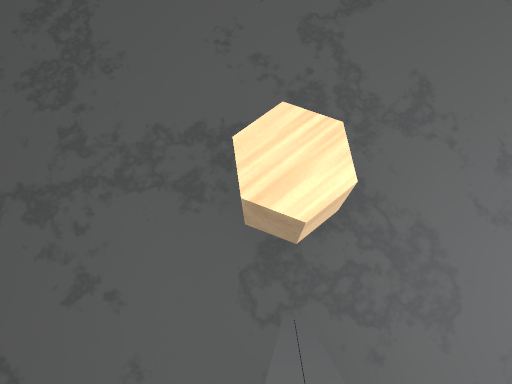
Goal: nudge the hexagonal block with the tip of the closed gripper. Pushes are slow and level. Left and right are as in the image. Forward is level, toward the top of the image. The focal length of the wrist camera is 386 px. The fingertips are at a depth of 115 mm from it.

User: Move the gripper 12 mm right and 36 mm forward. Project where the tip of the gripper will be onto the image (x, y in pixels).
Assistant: (326, 212)

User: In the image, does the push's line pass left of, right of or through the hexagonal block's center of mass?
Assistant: Right of it

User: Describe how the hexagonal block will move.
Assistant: It slides, and turns counterclockwise by about 15° (seen from above).

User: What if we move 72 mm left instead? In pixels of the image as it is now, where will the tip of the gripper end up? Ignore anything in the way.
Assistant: (51, 330)

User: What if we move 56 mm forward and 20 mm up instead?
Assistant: (293, 130)
